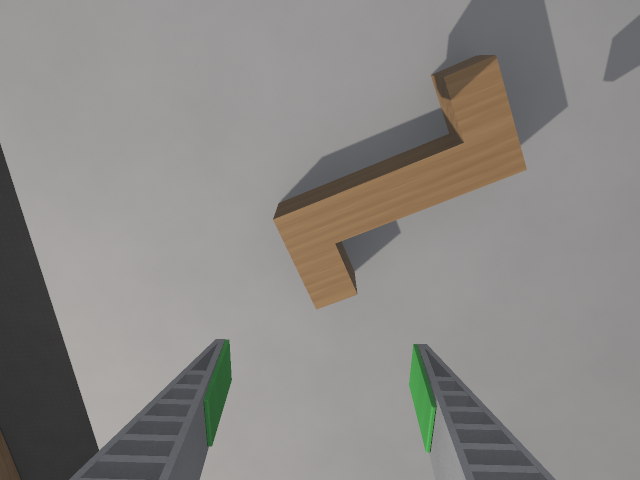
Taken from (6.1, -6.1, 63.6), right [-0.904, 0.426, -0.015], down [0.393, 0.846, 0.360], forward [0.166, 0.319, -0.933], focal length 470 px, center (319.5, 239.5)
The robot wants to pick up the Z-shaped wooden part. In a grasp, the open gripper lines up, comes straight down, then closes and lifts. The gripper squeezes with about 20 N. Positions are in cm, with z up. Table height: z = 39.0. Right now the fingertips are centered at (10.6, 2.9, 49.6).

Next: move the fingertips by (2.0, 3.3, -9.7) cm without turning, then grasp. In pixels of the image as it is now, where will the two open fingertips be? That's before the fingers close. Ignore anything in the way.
(260, 315) and (371, 318)

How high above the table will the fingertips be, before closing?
0.9 cm

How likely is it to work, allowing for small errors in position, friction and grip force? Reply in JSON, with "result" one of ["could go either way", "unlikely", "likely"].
{"result": "unlikely"}
